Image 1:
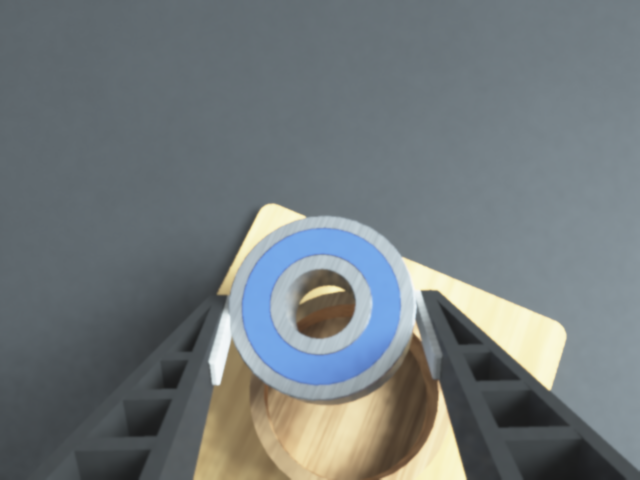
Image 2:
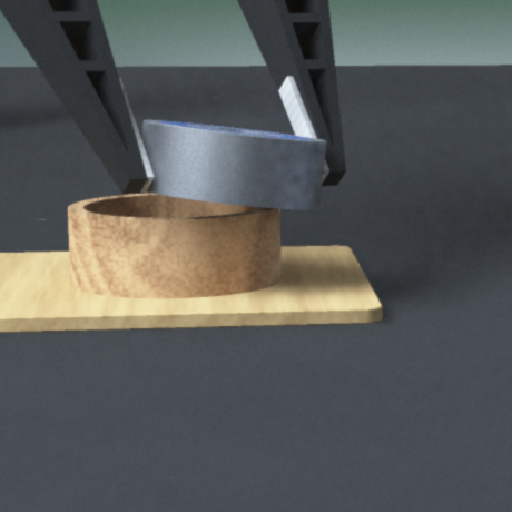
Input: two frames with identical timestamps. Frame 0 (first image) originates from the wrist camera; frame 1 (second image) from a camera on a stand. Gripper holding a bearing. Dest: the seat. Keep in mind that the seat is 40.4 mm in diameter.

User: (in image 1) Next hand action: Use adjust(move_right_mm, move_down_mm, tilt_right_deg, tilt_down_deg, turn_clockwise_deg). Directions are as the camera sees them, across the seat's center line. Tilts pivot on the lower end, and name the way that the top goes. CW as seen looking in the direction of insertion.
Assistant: adjust(5.6, 16.2, 8, 0, 0)
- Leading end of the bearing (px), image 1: (327, 317)
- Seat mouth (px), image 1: (351, 389)
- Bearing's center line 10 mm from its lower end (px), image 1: (322, 308)
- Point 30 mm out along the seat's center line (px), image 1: (363, 373)
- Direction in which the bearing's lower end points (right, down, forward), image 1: [0.12, 0.32, 0.94]
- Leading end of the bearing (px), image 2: (227, 198)
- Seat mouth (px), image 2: (174, 205)
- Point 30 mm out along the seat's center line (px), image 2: (171, 70)
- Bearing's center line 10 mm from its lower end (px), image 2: (233, 152)
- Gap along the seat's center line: 3.0 mm
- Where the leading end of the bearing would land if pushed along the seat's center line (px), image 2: (228, 211)
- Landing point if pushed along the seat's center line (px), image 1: (327, 320)
